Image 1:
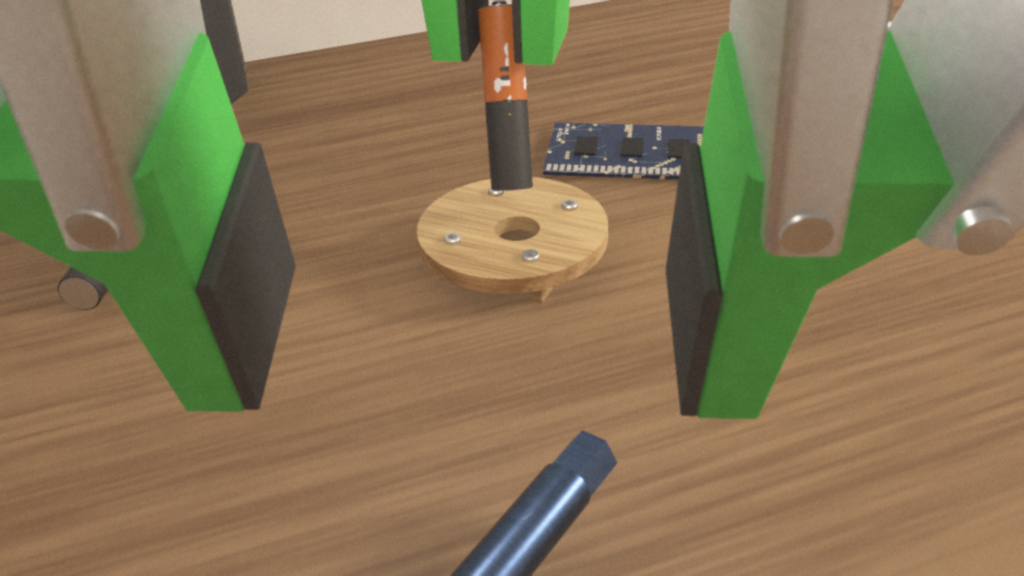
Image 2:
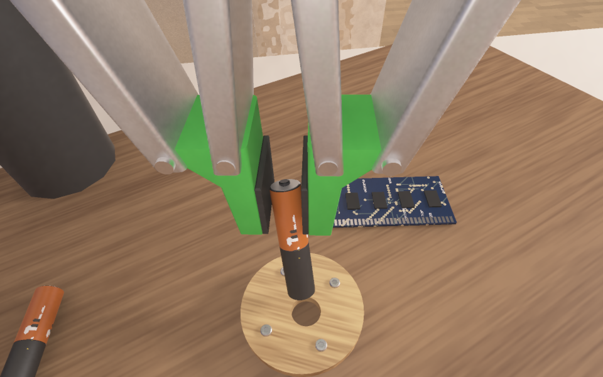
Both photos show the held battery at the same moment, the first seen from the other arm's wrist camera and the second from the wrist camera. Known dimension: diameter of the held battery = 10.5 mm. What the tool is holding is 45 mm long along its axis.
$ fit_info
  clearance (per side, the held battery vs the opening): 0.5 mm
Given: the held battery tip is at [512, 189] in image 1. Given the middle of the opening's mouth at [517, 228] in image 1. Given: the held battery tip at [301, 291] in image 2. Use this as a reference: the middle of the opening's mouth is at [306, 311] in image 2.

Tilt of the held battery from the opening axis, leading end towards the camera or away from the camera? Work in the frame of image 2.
towards
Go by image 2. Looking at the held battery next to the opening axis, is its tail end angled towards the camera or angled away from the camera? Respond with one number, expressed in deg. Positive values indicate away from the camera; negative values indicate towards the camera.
26
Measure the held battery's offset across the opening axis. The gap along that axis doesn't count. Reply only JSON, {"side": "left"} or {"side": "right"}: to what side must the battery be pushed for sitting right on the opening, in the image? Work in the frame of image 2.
{"side": "right"}
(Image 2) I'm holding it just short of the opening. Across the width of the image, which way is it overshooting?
To the left.
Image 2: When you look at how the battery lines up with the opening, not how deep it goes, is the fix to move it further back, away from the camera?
No
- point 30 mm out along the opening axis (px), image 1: [511, 119]
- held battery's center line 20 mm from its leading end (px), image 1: [506, 108]
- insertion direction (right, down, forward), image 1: [0.04, 0.81, 0.59]
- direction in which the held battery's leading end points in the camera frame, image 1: [0.07, 0.98, 0.17]
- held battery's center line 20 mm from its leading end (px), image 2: [294, 246]
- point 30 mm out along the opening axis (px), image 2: [304, 274]
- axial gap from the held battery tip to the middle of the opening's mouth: 8.8 mm
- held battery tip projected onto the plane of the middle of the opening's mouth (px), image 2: [302, 301]
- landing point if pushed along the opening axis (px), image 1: [513, 219]
